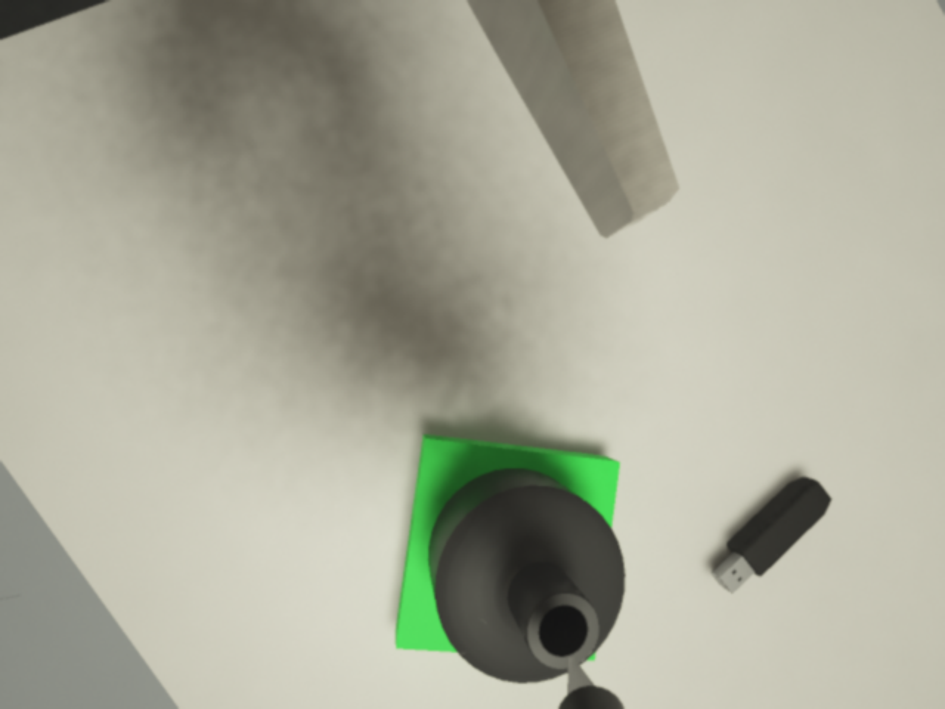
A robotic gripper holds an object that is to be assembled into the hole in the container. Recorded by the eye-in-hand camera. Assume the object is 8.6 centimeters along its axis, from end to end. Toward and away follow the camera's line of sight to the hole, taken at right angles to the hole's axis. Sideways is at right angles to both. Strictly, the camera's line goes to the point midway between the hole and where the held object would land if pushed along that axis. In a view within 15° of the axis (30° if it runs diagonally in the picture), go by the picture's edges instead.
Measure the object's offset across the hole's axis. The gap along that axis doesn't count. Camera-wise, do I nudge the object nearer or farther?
nearer

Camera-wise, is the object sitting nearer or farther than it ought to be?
farther

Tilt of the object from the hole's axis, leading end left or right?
Right

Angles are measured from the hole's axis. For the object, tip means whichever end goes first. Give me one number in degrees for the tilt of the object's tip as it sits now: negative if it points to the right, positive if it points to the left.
-8°

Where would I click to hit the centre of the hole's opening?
[563, 630]

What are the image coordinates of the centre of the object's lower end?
[571, 661]

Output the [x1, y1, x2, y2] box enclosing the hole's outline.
[538, 604, 588, 657]

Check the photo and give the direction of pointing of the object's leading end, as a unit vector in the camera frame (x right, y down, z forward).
[0.00, 0.00, 1.00]

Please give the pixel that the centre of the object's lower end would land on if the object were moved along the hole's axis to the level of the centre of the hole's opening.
[563, 646]
